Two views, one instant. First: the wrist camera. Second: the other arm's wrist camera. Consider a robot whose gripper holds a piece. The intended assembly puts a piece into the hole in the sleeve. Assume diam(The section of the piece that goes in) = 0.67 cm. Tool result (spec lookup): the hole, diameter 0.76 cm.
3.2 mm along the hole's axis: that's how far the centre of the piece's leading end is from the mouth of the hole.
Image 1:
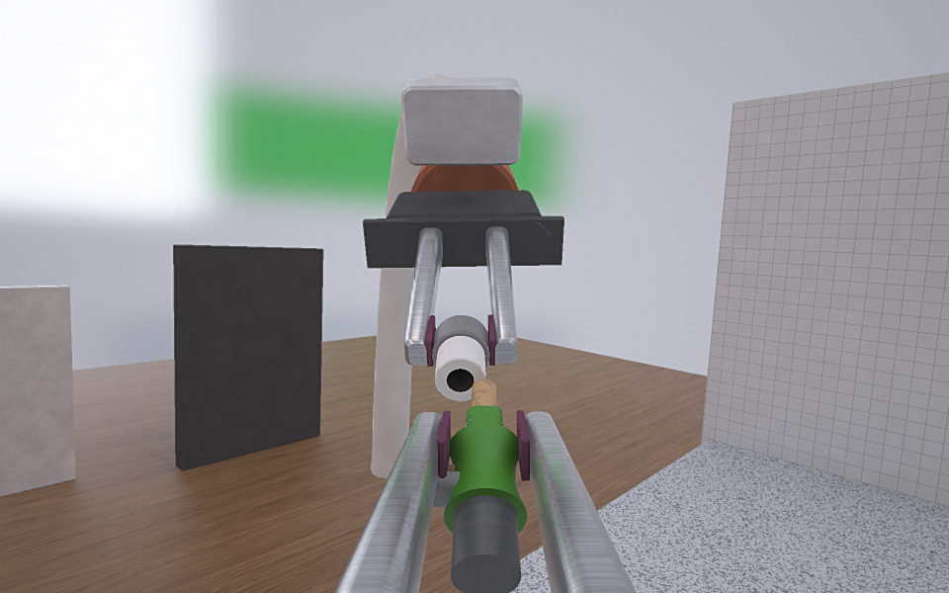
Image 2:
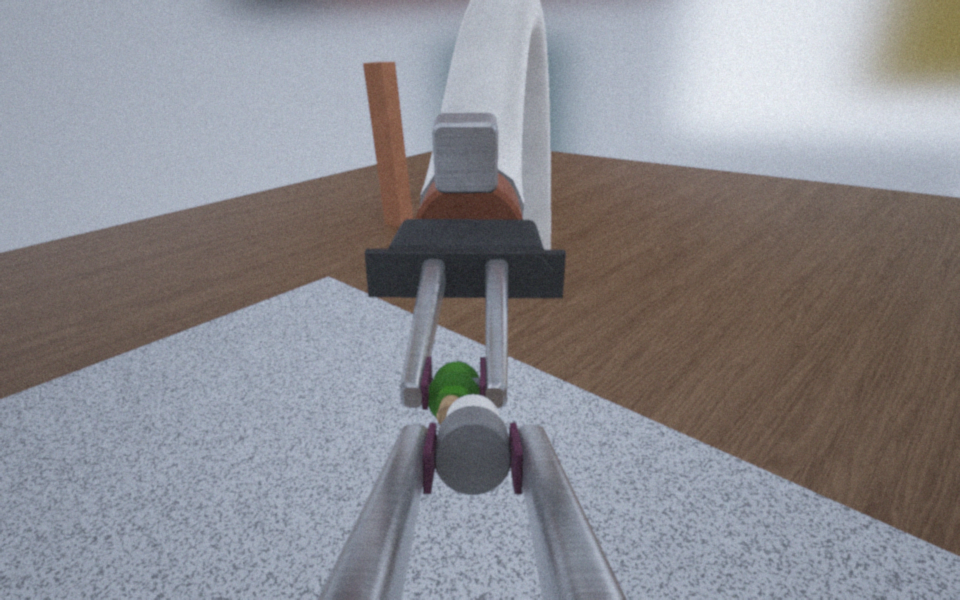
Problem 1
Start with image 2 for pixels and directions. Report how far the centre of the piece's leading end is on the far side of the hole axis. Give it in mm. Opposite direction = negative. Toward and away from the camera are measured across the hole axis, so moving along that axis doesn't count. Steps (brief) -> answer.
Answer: Image 2: tip at (448, 417), hole at (473, 420)
Image 1: tip at (484, 388), hole at (460, 380)
Let g be the gap along the axis, d the offset away from image 2's camera, and s the offset to the right in image 2
s ≈ -6.5 mm
In image 2 it looks 0.7 mm out along the axis: 0.35 g - 0.93 d - 0.06 s = 0.7
In image 1 it looks 1.8 mm out along the axis: 0.55 g + 0.83 d + 0.09 s = 1.8
Solving: g = 3.1 mm, d = 0.8 mm
So: 0.8
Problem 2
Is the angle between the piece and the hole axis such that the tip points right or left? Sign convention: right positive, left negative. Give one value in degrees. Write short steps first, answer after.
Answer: Tip at (448, 417)
50 mm back along its center line: (458, 380)
If it were straight, that would be at (455, 368)
The difference has a component of 3.5 px right
At about 2.75 px/mm, that's 3.5 / 2.75 = 1.3 mm
Its rear end leans asin(1.3 / 50) = 1° that way, so its tip points left
So: -1
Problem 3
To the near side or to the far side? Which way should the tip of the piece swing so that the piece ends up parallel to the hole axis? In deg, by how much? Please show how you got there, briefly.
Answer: Tip at (448, 417)
50 mm back along its center line: (458, 380)
If it were straight, that would be at (455, 368)
The difference has a component of 11.5 px to the far side
At about 2.67 px/mm, that's 11.5 / 2.67 = 4.3 mm
Its rear end leans asin(4.3 / 50) = 5° that way, so its tip points to the near side
So: Far side, 5°
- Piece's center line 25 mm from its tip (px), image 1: (484, 457)
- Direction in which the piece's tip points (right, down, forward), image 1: [0.01, -0.49, 0.87]
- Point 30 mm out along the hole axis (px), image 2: (473, 386)
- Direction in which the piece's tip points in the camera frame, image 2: [0.00, 0.05, -1.00]
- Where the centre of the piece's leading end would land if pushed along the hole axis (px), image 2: (448, 421)
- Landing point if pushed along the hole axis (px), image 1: (483, 381)
